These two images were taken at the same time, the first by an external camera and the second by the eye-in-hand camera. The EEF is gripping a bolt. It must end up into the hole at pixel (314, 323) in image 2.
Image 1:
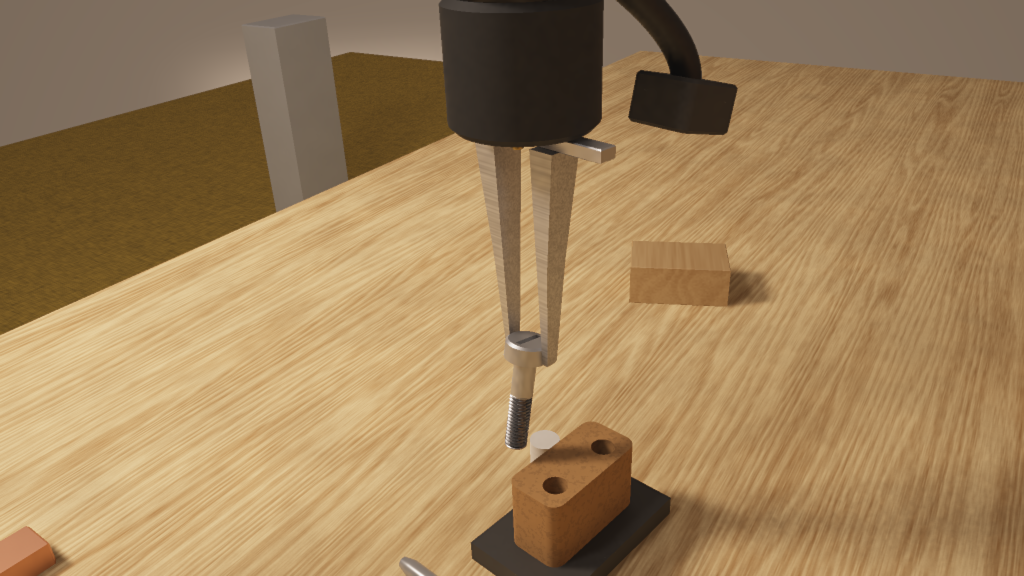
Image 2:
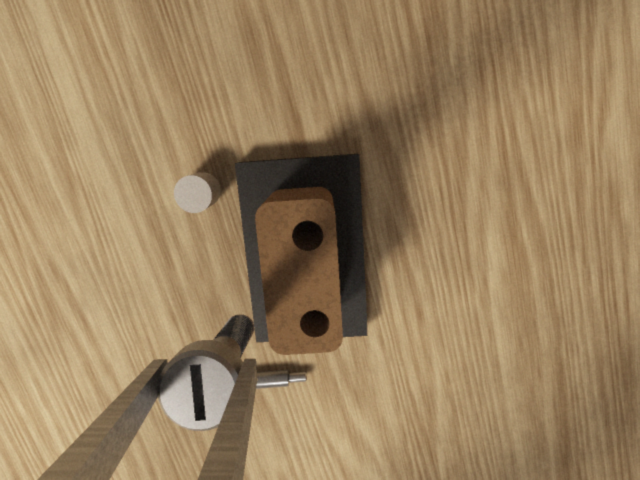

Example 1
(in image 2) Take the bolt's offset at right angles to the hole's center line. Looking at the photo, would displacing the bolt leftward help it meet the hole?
No
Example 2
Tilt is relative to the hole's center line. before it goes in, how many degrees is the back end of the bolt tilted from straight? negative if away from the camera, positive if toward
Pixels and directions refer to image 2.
+10°
